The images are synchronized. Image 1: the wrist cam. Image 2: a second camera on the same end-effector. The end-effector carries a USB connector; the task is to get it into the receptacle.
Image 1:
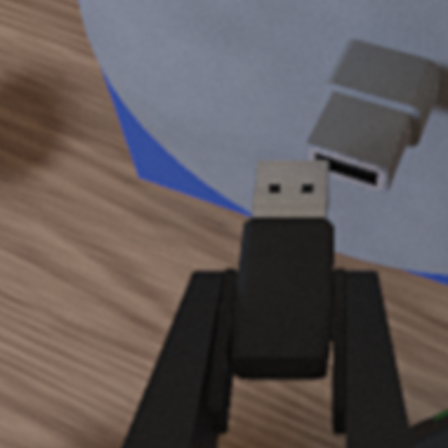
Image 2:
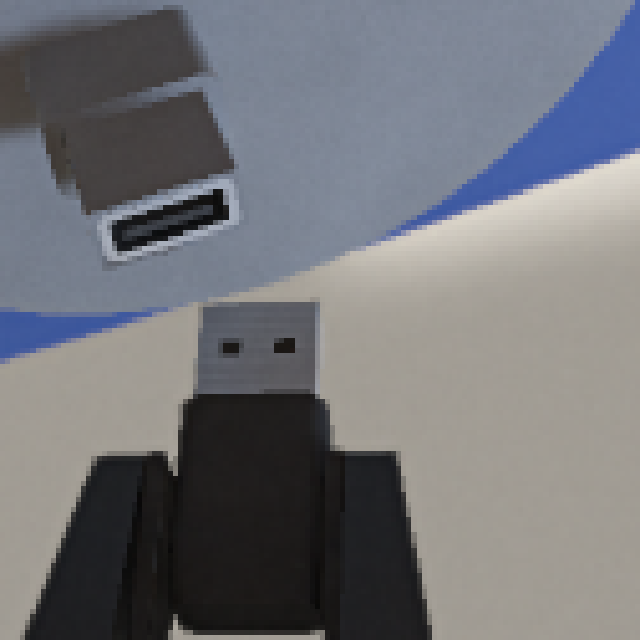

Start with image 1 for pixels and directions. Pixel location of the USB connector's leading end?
(293, 167)
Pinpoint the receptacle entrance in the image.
(345, 169)
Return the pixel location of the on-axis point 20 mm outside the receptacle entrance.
(302, 265)
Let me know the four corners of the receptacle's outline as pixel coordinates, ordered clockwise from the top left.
(314, 151), (378, 171), (377, 186), (315, 166)
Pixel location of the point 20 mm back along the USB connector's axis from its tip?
(286, 276)
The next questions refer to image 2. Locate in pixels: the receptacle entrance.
(169, 221)
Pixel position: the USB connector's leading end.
(262, 313)
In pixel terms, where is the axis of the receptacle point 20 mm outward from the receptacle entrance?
(227, 369)
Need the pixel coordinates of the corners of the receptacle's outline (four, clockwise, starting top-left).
(107, 222), (223, 186), (230, 219), (116, 254)
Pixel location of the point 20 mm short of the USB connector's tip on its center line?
(253, 485)
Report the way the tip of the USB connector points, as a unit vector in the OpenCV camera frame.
[0.00, -0.66, 0.75]
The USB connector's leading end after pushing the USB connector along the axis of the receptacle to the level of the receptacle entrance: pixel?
(238, 257)
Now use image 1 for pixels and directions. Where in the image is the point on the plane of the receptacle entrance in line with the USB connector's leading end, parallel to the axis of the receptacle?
(312, 130)
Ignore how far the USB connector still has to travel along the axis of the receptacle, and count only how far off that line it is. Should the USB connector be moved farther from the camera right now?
Yes
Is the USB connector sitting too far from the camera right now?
No
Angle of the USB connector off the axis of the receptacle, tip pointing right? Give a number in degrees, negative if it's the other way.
-19.3
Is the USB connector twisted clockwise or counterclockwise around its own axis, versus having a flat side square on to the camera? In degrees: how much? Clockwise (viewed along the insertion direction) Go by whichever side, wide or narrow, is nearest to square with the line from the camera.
5.0 degrees counterclockwise
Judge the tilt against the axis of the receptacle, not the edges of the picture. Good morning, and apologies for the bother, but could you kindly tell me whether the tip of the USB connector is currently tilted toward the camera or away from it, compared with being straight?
Away
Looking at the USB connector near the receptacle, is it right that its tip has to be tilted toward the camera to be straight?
Yes
